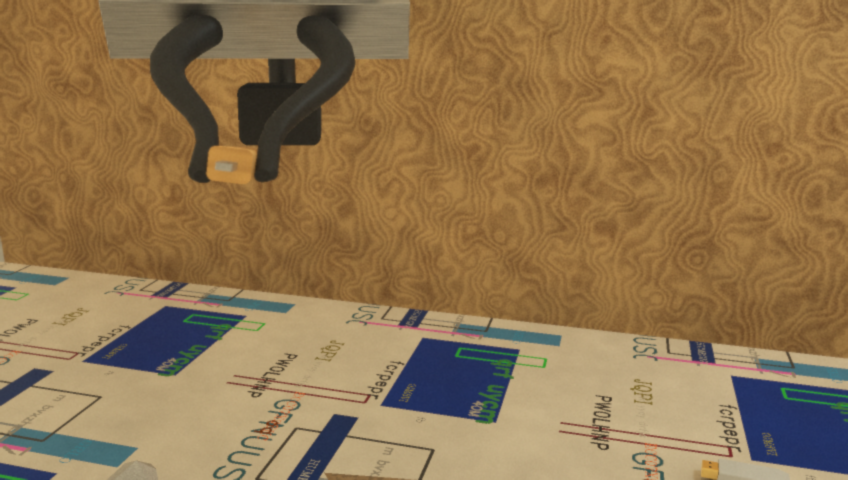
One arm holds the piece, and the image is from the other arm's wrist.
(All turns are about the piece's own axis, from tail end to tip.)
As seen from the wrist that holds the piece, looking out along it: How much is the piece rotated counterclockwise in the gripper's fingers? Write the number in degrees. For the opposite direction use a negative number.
8
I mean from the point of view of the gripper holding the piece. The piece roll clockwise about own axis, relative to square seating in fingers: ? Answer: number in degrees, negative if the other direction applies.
-8
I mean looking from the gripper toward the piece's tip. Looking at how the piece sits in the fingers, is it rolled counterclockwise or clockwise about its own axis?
counterclockwise
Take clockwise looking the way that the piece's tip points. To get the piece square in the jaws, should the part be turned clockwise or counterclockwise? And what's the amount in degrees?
clockwise, 8 degrees
